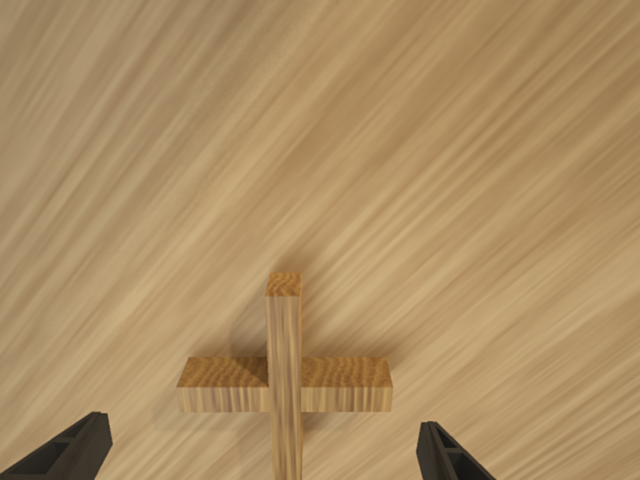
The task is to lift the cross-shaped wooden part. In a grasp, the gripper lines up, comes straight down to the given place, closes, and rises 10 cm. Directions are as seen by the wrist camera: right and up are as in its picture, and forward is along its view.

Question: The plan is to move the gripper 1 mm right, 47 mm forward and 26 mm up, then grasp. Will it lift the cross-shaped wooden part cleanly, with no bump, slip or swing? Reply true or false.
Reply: false
